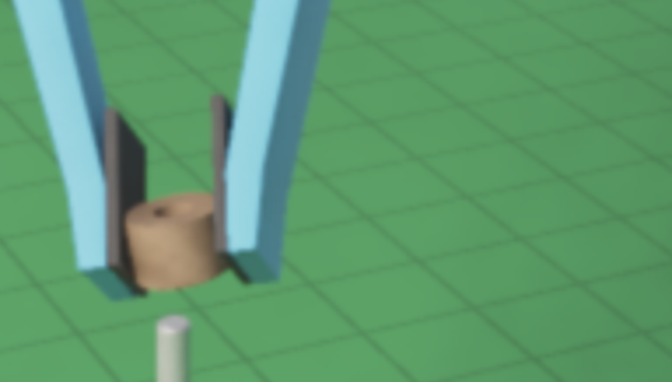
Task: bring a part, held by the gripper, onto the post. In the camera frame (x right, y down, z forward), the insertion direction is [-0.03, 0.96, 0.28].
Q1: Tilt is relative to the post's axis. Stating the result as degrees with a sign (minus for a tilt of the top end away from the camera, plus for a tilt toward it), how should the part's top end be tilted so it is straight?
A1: +6.0°
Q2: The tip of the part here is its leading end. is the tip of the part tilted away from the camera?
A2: no
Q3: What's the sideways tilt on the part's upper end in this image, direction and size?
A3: Left, 8.5°
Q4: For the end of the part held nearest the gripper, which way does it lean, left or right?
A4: left
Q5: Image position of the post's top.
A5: (173, 322)
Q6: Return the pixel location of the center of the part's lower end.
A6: (184, 272)
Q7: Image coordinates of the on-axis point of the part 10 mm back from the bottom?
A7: (175, 221)
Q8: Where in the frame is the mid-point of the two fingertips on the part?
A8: (181, 275)
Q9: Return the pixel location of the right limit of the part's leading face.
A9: (231, 263)
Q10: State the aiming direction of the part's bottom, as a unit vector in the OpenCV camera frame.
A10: [0.14, 0.97, 0.20]
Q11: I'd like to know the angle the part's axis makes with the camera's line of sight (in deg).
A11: 71.0°
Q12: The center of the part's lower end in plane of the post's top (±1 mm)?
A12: no
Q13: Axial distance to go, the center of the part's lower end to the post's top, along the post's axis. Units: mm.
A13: 10.3 mm
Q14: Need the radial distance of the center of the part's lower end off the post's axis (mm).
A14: 2.2 mm
